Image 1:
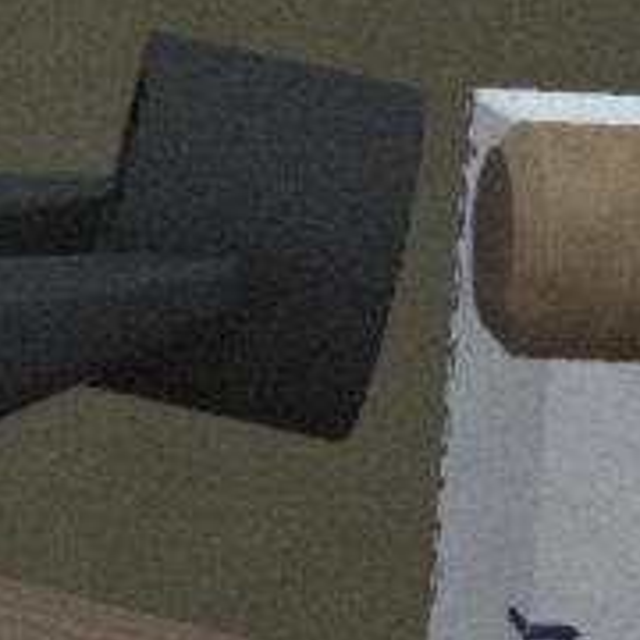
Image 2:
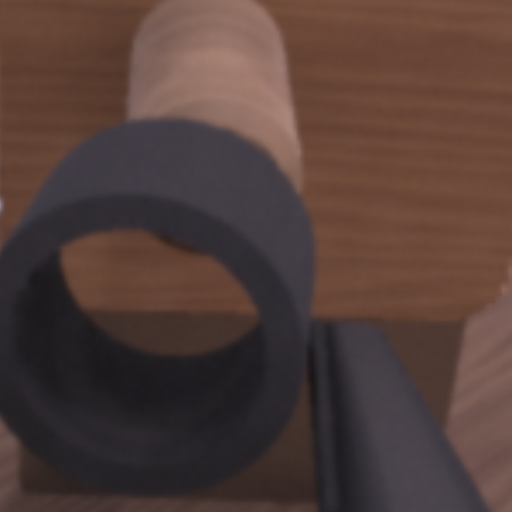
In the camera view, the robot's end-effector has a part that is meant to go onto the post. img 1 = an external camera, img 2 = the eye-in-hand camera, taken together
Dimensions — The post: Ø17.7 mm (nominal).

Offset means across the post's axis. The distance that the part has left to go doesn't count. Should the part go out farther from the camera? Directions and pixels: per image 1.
No
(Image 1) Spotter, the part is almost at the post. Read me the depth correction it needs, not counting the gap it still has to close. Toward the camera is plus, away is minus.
+4.4 mm
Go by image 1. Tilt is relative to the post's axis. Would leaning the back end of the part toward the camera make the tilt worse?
No
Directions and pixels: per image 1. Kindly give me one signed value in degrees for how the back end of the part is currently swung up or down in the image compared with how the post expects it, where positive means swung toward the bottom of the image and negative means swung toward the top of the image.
-10.0°
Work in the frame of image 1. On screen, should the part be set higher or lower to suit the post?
higher
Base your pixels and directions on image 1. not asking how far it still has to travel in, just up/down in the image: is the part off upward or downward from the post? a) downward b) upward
a
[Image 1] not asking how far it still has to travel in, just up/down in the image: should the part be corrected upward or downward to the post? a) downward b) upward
b
